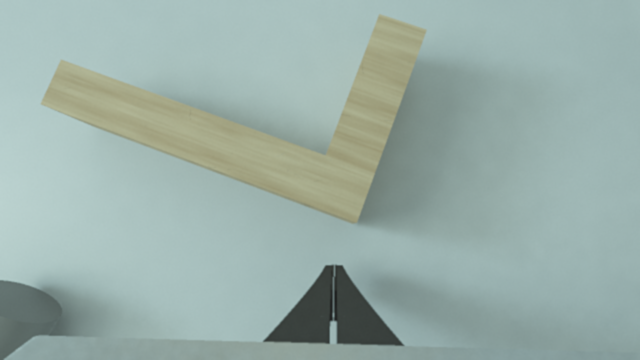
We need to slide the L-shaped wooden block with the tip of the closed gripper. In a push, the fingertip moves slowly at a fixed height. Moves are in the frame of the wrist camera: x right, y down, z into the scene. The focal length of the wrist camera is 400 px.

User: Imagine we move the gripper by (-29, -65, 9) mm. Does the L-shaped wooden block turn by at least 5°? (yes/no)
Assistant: yes

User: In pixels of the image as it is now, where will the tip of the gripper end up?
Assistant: (264, 121)
